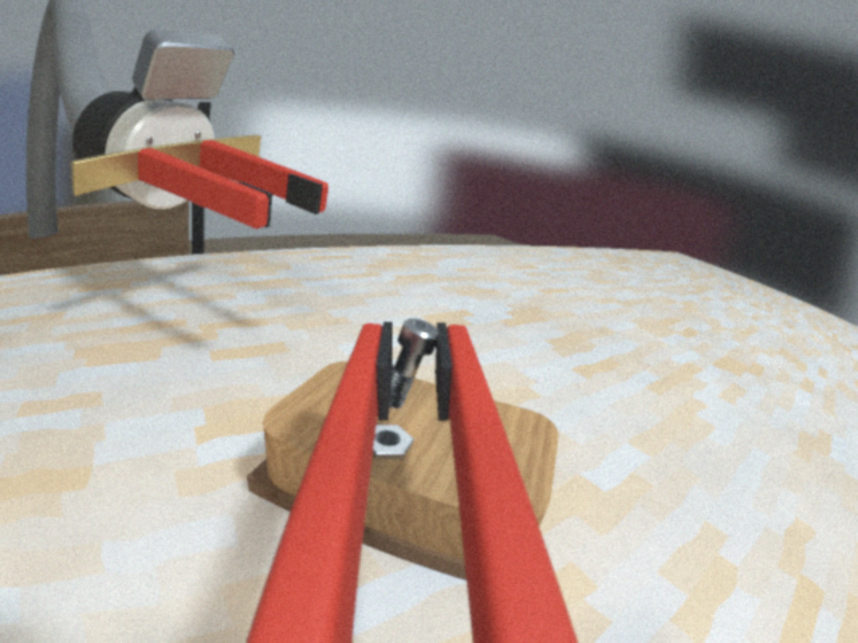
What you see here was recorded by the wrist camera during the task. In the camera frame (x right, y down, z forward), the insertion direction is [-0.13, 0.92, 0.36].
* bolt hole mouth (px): [388, 438]
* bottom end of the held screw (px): [391, 402]
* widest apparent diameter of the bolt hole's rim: 27 px
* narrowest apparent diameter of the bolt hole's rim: 16 px
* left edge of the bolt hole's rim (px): [374, 436]
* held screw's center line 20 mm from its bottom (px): [419, 335]
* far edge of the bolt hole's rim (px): [388, 430]
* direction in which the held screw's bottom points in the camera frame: [-0.36, 0.87, 0.34]
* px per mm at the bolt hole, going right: 3.6
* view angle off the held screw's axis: 58.3°
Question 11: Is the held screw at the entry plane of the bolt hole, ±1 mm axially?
no
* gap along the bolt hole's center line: 14 mm
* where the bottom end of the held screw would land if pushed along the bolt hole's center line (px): [387, 444]
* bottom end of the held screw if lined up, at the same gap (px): [392, 396]
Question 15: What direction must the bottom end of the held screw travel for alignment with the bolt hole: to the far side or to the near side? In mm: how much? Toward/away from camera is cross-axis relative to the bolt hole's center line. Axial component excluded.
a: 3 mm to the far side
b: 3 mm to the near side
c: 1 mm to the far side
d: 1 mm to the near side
a
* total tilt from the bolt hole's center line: 13.5°
